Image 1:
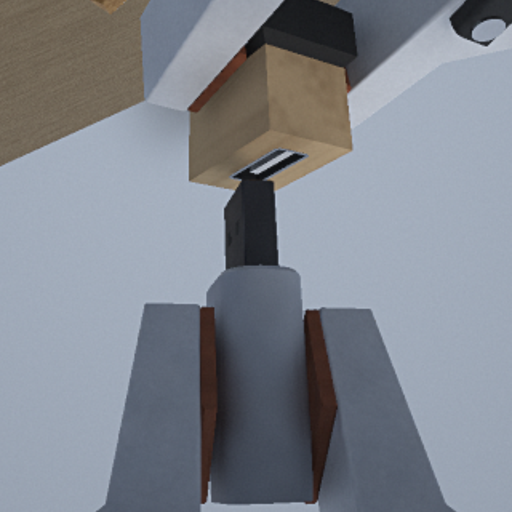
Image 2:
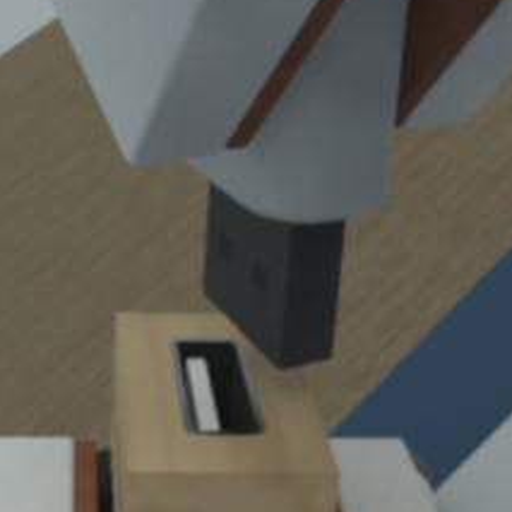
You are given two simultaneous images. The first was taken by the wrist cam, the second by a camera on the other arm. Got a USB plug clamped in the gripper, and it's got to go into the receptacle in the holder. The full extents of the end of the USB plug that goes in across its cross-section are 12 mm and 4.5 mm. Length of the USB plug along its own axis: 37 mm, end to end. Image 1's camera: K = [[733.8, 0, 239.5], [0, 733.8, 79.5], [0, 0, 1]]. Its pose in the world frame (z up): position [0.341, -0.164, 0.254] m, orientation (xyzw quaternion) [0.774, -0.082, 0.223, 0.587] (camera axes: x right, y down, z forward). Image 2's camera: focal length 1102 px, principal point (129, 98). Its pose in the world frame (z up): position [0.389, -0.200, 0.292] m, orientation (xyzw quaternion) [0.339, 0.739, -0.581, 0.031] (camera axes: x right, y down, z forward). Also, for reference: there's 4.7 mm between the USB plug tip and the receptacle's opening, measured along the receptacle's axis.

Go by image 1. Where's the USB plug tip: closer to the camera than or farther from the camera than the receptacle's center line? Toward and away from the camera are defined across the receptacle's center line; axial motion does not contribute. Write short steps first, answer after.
Image 1: tip at (248, 194), receptacle at (267, 166)
Image 2: tip at (263, 326), receptacle at (214, 383)
Let g be the gap along the axis, d the offset away from image 1's camera, and s the offset to the right in image 1
s ≈ -2.9 mm
In image 1 it looks 3.7 mm out along the axis: 0.93 g + 0.37 d + 0.01 s = 3.7
In image 2 it looks 3.3 mm across the axis (right is positive): -0.69 d - 0.72 s = 3.3
Solving: g = 4.7 mm, d = -1.8 mm
So: Closer

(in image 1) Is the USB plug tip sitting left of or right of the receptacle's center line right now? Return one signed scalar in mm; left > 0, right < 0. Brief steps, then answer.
Tip at (248, 194), receptacle at (267, 166)
Gap along the axis ≈ 4.7 mm
Pushed straight in, it lands at (246, 162)
Its miss has a component of 20.4 px left
Scale that way ≈ 6.96 px/mm
Offset = 20.4 / 6.96 = 2.9 mm
So: 2.9

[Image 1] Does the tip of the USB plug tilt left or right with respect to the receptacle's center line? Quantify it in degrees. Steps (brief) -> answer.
Tip at (248, 194)
30 mm back along its center line: (257, 431)
If it were straight, that would be at (255, 431)
The difference has a component of 1.3 px right
At about 8.31 px/mm, that's 1.3 / 8.31 = 0.2 mm
Its back end leans asin(0.2 / 30) = 0° that way
So: 0°

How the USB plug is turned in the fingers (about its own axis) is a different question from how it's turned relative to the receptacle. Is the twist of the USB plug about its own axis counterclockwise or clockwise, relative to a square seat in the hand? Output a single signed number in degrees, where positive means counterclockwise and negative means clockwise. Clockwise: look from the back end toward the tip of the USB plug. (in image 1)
-7

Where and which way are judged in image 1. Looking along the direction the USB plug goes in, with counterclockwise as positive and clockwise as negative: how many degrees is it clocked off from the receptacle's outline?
20°

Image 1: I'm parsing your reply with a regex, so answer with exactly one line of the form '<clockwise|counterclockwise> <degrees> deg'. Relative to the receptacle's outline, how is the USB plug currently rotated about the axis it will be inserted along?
counterclockwise 20 deg
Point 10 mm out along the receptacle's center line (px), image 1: (270, 234)
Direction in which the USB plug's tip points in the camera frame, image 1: [-0.03, -0.88, 0.47]
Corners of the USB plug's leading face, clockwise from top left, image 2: (200, 295), (251, 286), (334, 361), (278, 373)
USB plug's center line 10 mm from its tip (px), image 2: (273, 201)
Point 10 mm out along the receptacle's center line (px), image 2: (223, 262)
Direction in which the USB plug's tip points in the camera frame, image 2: [-0.03, 0.95, 0.30]
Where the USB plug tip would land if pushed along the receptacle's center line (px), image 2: (259, 381)
